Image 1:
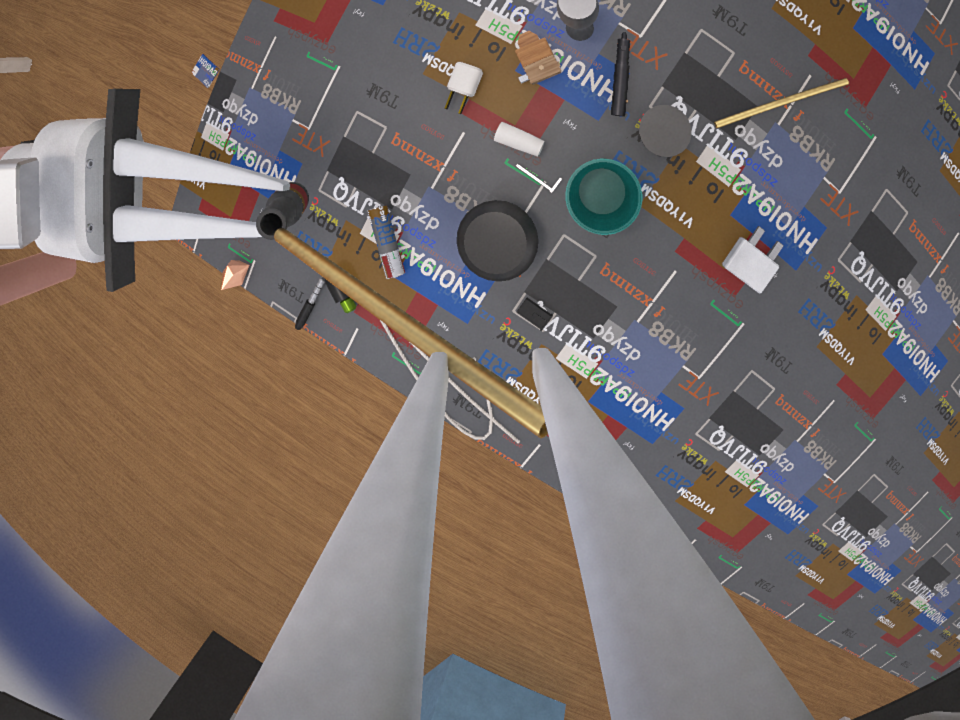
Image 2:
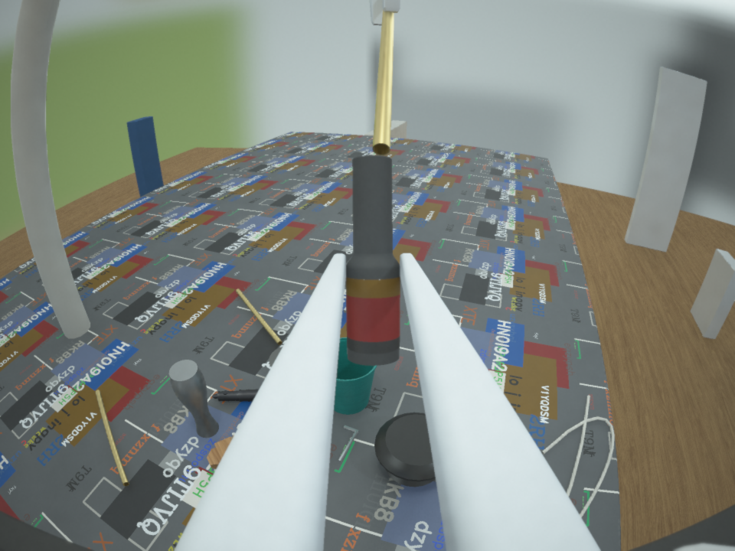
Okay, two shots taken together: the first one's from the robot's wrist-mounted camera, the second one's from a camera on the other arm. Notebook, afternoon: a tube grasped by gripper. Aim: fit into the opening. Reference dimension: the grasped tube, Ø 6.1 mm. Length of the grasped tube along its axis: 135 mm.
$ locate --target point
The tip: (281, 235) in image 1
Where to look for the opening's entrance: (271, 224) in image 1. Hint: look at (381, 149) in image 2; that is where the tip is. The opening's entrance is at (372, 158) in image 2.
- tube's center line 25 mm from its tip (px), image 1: (309, 255)
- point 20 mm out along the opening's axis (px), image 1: (262, 235)
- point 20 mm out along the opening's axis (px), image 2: (371, 101)
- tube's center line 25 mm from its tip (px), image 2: (383, 103)
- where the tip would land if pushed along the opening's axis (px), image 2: (381, 161)
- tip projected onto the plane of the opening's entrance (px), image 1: (282, 233)

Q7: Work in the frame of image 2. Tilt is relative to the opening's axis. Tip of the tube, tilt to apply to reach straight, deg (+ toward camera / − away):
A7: -33.1°

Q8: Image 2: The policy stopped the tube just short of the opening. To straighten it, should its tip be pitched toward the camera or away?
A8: Its tip should be pitched away from the camera.

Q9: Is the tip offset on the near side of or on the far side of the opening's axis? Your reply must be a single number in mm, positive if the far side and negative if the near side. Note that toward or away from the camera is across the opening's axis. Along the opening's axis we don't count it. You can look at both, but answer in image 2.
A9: +5.1

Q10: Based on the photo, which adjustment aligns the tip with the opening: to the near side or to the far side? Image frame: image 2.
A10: near side

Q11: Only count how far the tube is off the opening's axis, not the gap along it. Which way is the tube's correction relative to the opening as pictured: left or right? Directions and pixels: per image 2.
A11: Left

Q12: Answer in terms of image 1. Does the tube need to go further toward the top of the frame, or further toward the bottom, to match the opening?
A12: Further toward the top

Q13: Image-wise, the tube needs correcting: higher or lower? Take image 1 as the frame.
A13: Higher
